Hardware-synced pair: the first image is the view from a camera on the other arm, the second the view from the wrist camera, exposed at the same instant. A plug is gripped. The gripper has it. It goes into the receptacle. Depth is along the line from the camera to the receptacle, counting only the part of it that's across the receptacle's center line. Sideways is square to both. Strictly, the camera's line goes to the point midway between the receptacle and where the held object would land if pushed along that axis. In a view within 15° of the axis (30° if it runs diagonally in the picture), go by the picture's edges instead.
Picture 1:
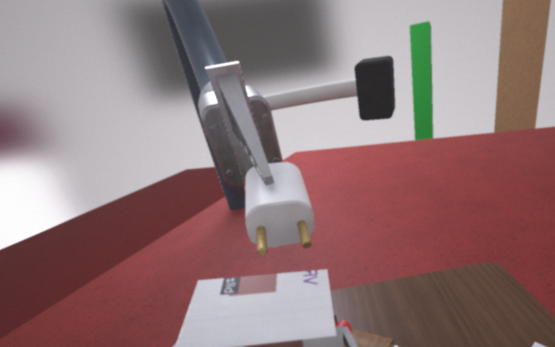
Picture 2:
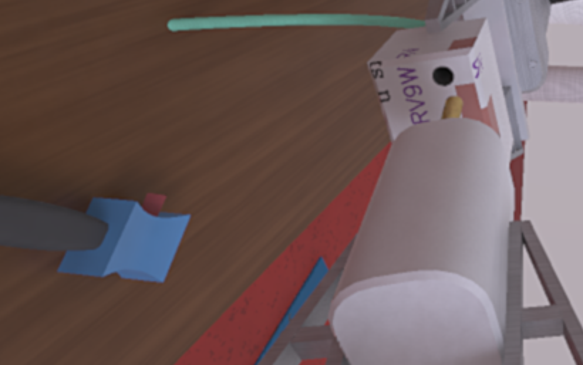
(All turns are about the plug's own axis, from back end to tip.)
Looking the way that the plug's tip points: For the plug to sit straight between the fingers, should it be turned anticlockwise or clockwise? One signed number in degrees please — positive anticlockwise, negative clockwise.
-6
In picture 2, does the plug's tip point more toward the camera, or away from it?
away
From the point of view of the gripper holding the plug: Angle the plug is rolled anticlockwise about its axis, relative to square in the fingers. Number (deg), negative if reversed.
6
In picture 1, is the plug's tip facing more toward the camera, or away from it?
toward
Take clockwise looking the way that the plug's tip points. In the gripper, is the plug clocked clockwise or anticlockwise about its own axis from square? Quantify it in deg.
6° anticlockwise
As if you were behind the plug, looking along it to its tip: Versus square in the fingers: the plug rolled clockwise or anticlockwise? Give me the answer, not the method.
anticlockwise
